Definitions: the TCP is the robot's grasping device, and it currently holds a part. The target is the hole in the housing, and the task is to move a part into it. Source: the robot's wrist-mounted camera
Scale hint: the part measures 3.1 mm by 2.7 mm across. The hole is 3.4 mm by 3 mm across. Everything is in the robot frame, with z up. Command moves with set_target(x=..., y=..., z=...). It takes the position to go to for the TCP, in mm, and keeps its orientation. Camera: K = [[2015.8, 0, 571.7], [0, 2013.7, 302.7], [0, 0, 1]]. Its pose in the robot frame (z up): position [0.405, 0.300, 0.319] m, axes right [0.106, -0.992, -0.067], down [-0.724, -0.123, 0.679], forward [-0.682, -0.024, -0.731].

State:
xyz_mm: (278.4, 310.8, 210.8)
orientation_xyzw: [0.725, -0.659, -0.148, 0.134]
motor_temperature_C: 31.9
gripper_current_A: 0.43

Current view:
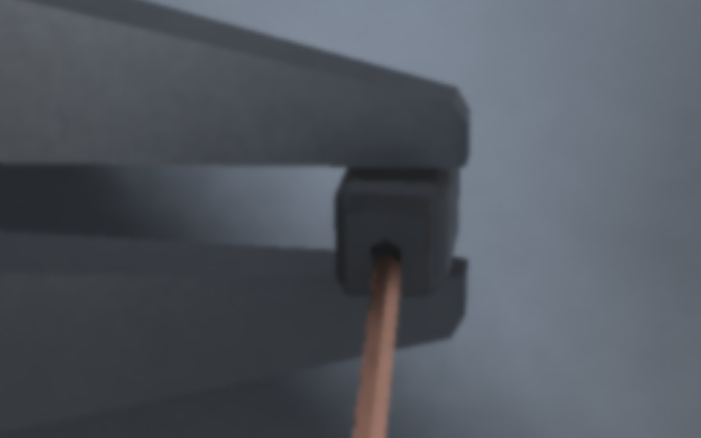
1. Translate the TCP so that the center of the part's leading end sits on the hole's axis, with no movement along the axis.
set_target(x=279.4, y=311.2, z=210.4)
